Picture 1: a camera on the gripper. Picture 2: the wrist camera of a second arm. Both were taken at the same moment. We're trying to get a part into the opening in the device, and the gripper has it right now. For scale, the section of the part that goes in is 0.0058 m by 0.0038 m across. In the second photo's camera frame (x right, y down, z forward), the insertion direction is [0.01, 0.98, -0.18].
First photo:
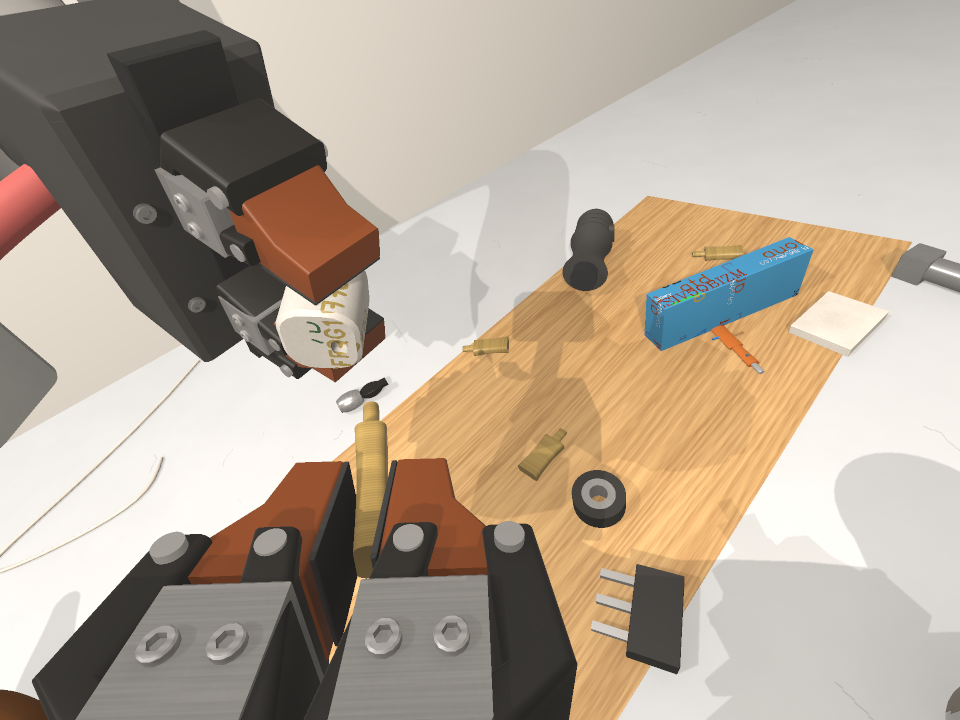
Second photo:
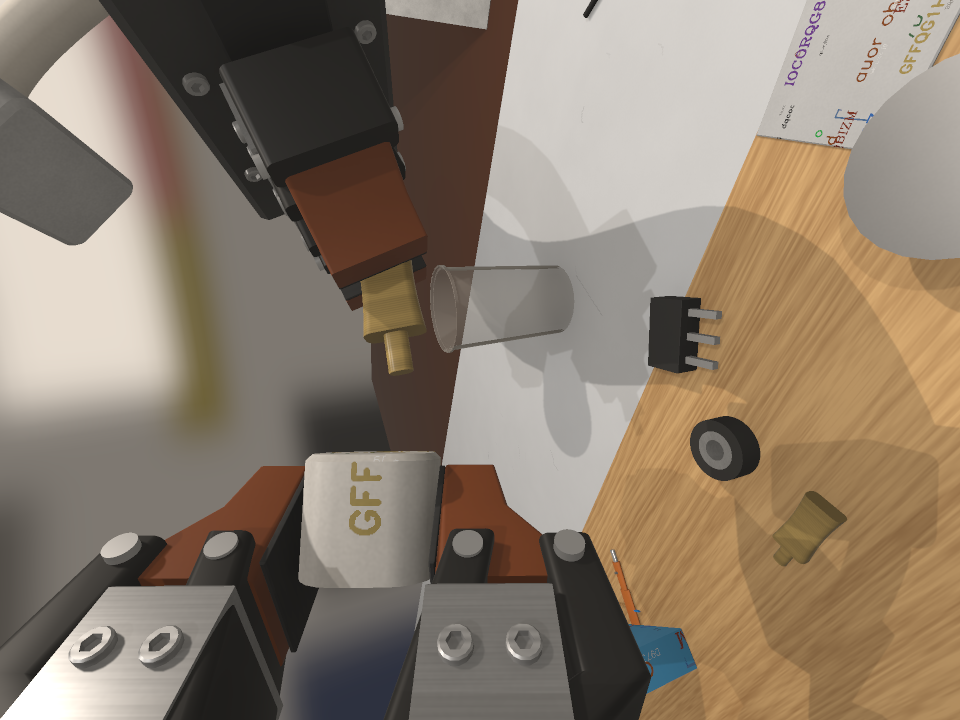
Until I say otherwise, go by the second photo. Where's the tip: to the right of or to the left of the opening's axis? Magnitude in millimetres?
Right, 2.4 mm

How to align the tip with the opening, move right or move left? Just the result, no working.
Left

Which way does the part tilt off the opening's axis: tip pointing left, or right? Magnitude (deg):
Right, 9 degrees

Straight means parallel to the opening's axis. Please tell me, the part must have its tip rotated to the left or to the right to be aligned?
To the left.

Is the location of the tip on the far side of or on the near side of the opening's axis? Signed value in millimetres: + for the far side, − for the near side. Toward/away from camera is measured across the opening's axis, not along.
9.7

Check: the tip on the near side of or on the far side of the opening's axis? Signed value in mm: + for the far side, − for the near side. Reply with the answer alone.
9.7

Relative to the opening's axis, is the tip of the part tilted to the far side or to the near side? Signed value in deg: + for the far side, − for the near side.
-9
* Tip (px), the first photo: (371, 408)
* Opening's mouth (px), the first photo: (339, 347)
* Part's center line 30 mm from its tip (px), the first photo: (373, 523)
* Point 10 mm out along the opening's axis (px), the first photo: (333, 379)
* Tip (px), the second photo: (401, 372)
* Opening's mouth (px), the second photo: (388, 451)
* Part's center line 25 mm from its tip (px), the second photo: (387, 278)
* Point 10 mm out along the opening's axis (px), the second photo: (389, 403)
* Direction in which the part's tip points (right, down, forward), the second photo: [0.19, 0.94, -0.29]
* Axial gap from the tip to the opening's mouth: 17.9 mm
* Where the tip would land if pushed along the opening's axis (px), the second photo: (399, 450)
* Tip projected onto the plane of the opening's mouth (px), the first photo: (377, 350)
